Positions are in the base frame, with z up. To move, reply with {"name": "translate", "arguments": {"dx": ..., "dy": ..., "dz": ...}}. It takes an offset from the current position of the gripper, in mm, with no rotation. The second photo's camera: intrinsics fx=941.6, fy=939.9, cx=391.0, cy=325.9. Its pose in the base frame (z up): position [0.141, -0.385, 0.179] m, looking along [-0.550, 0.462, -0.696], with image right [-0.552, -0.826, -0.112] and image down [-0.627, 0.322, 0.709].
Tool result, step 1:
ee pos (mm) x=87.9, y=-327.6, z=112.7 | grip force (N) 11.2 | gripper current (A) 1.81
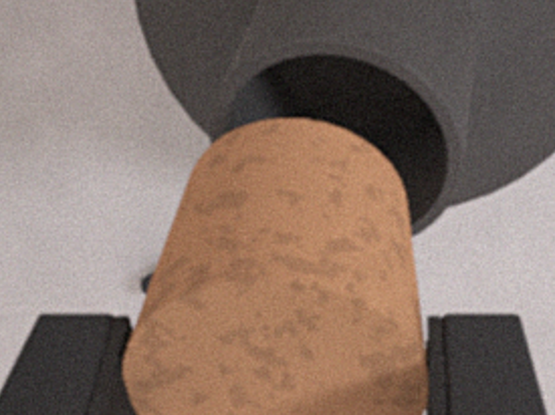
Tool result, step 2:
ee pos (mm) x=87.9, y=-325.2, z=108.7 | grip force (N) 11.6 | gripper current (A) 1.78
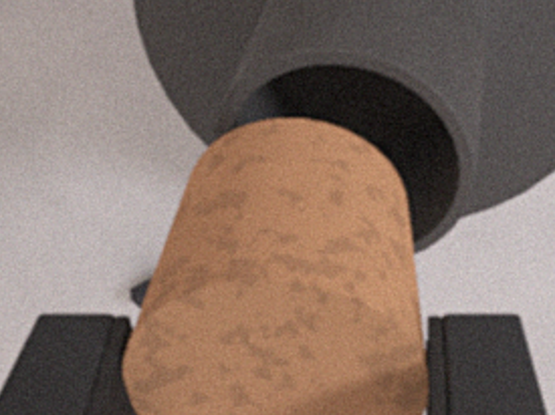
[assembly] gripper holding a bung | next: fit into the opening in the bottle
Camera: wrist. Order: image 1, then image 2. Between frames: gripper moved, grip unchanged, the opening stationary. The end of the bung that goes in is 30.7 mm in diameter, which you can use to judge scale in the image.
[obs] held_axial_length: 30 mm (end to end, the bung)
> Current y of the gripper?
-325.2
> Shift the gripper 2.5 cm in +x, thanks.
{"name": "translate", "arguments": {"dx": 25.0, "dy": 0.0, "dz": 0.0}}
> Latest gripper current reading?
1.78 A
